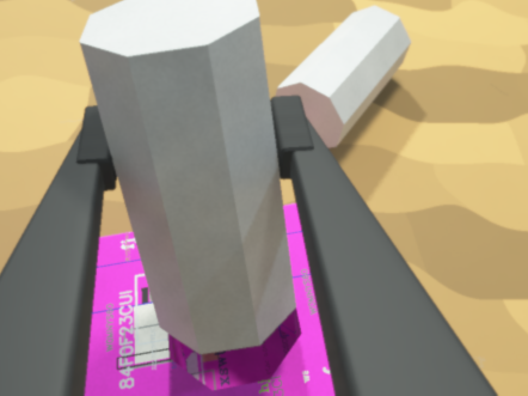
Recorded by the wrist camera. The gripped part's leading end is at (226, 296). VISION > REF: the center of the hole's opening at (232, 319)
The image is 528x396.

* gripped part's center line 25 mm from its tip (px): (210, 215)
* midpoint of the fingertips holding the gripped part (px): (195, 115)
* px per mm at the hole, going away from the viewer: 3.6
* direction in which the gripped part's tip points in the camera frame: [0.12, 0.86, 0.49]
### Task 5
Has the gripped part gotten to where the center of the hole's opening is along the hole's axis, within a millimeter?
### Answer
no
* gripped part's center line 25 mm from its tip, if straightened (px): (214, 240)
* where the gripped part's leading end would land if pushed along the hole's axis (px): (232, 319)
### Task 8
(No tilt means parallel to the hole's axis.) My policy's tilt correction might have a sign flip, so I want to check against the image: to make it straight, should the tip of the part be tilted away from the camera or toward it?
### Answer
The tip should be tilted away from the camera.
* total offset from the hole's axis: 0.0 mm
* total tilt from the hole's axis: 17°
